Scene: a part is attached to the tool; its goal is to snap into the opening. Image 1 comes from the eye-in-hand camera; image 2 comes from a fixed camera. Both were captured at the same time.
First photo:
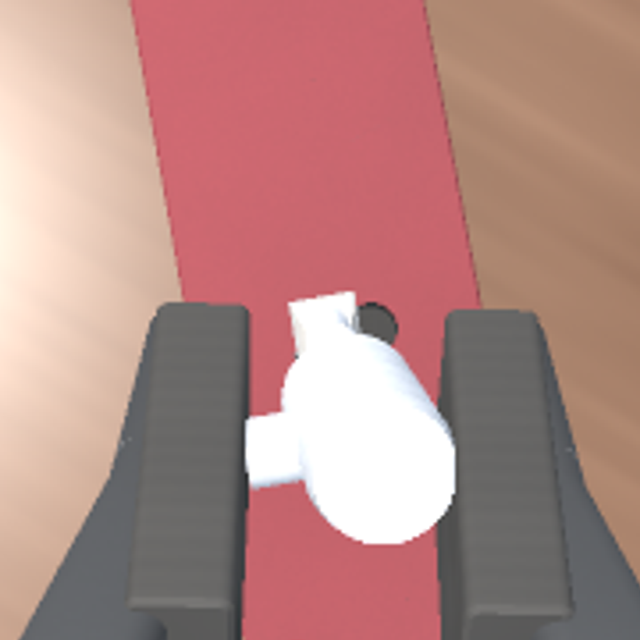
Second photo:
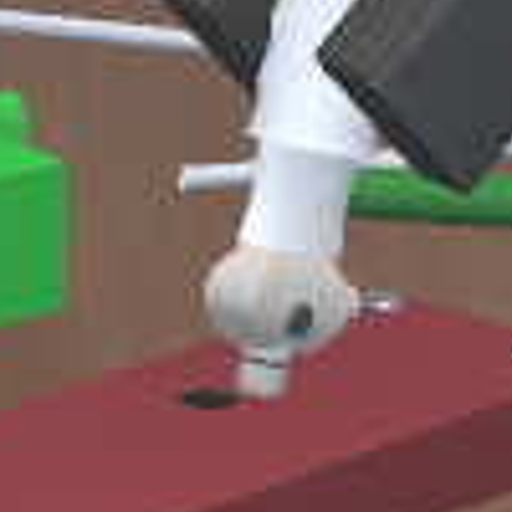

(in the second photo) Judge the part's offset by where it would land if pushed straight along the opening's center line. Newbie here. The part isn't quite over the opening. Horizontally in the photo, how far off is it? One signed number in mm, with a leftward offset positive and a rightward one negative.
-5.0 mm

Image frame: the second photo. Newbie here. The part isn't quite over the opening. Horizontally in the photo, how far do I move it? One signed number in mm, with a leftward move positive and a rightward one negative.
+5.0 mm

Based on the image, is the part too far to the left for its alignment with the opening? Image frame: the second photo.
No

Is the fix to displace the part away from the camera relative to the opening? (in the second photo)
Yes

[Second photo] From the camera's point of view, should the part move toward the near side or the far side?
Toward the far side.

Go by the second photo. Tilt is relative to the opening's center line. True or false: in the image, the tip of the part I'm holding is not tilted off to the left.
False

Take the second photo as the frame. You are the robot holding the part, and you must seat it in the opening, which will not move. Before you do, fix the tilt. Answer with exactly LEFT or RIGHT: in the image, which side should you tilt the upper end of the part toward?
LEFT

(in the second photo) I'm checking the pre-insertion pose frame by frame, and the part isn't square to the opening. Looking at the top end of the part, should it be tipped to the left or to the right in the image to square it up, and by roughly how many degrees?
To the left, about 10°

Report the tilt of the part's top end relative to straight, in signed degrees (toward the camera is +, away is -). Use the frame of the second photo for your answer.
-14°

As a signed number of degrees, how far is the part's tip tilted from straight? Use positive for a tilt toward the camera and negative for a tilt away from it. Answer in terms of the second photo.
+14°
